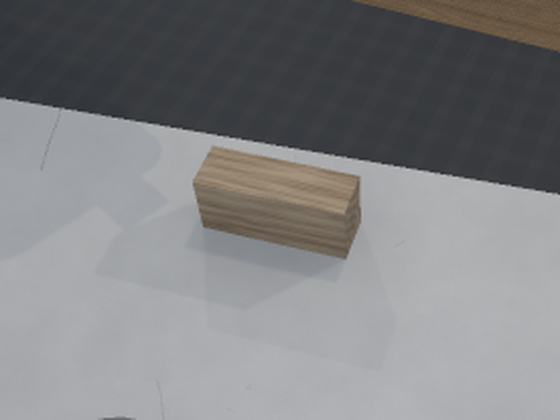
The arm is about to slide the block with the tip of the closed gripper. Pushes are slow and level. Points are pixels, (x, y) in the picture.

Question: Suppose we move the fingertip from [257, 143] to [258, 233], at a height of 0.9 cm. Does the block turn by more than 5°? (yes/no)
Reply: yes
